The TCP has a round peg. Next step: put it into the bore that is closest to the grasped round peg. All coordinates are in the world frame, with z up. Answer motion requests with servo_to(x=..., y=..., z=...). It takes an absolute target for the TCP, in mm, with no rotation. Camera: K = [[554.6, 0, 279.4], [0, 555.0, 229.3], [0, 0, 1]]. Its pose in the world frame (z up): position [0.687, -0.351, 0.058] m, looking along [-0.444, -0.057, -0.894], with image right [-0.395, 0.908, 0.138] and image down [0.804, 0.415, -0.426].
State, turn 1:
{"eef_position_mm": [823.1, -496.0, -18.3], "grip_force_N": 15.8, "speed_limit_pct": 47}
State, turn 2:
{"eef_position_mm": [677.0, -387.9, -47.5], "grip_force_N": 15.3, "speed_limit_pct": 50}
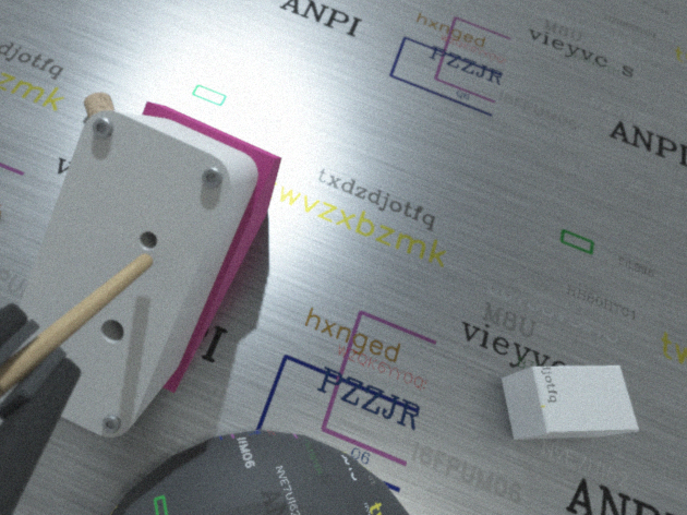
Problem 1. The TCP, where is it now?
[677.0, -387.9, -47.5]
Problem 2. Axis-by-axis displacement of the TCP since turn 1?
[-146.1, 108.1, -29.2]
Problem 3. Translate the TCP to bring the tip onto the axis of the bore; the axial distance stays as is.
servo_to(x=673.4, y=-390.1, z=-44.7)
